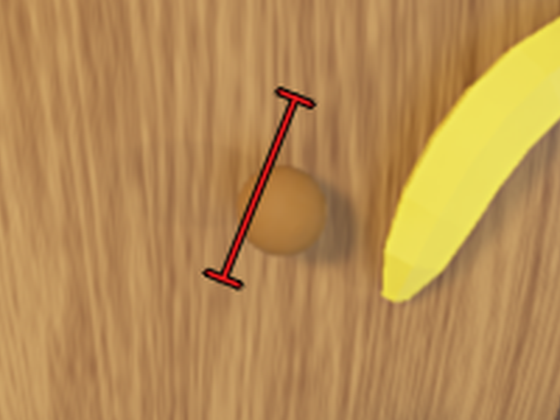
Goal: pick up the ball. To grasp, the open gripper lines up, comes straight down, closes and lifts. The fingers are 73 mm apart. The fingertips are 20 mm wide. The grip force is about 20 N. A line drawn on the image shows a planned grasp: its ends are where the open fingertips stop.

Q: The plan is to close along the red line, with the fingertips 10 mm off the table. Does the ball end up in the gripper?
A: Yes
